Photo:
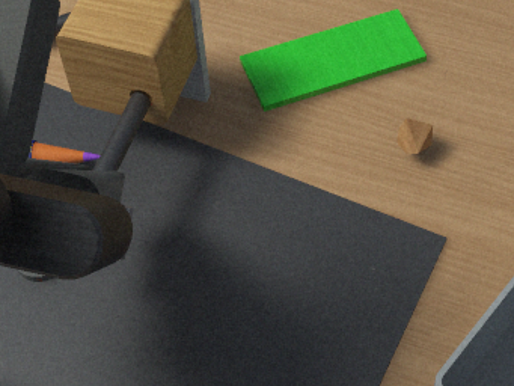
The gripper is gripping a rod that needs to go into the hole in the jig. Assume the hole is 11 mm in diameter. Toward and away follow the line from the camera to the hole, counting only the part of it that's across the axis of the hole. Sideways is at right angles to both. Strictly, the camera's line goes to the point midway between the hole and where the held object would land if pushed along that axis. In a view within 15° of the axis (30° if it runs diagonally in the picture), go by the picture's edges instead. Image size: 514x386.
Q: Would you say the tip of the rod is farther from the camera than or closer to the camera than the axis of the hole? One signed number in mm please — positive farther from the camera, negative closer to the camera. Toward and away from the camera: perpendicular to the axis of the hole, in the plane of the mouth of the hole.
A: 0.1
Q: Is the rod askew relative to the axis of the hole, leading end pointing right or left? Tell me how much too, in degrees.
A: 0°
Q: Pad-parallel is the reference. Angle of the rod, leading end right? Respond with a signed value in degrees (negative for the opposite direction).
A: 3
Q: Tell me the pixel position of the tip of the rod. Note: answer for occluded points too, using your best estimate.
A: [141, 98]
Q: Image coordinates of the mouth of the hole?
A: [141, 98]
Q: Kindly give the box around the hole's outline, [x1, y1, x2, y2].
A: [131, 90, 152, 105]
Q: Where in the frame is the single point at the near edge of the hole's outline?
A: [144, 92]
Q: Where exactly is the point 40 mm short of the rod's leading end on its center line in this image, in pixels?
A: [109, 161]
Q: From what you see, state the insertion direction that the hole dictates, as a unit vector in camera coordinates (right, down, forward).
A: [0.30, -0.78, 0.56]
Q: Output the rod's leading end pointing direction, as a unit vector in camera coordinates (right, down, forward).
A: [0.30, -0.77, 0.56]
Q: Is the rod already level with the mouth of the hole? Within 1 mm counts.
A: Yes
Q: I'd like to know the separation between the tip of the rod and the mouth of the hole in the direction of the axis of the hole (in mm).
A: 0.2 mm
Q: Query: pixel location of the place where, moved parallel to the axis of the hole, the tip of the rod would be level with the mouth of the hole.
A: [142, 98]
